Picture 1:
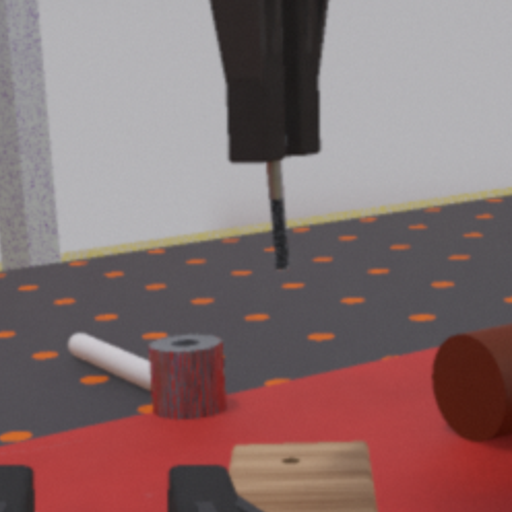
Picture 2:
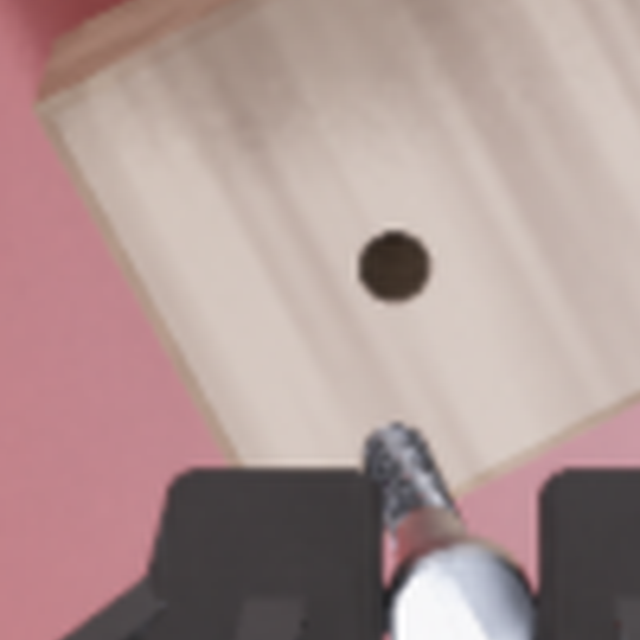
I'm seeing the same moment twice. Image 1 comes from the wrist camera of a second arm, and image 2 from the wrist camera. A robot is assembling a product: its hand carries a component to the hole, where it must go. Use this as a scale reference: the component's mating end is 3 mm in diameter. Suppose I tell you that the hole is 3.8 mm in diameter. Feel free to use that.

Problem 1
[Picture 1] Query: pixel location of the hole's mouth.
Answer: (290, 460)
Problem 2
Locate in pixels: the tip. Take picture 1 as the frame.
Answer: (282, 269)
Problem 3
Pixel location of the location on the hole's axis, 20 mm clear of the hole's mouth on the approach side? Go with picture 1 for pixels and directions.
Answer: (286, 364)
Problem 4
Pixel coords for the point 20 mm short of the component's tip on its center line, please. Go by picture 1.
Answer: (273, 166)
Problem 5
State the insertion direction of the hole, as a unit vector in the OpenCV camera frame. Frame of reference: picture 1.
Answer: [0.08, 0.96, 0.25]
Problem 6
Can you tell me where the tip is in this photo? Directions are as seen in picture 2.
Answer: (395, 456)
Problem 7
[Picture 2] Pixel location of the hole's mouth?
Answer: (394, 267)
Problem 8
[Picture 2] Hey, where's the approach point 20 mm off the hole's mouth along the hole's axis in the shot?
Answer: (403, 353)
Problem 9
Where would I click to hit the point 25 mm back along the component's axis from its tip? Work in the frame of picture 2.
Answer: (462, 618)
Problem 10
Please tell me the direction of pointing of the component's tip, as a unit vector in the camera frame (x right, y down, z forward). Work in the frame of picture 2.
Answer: [-0.11, -0.17, 0.98]
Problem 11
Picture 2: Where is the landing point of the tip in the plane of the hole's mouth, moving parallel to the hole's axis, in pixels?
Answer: (380, 273)
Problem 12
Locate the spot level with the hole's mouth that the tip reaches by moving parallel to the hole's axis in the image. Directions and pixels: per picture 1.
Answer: (291, 459)
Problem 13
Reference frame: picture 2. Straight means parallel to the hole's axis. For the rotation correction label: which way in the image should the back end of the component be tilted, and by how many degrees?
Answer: Left, 5°
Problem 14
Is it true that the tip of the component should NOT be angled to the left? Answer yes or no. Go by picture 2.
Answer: yes
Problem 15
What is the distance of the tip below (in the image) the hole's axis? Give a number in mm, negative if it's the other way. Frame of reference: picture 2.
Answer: 0.3
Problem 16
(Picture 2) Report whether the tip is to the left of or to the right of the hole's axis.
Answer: left
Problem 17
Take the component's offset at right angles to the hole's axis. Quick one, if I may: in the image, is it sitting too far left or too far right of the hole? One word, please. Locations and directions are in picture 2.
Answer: left
